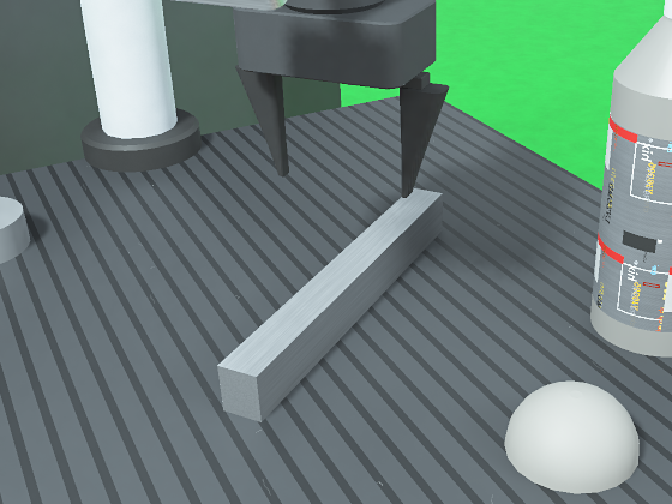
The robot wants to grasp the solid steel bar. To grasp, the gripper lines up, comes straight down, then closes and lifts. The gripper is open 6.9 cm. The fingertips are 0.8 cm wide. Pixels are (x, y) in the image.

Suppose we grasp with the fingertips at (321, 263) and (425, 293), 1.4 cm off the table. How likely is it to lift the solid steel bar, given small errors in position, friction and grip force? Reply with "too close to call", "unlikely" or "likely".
too close to call
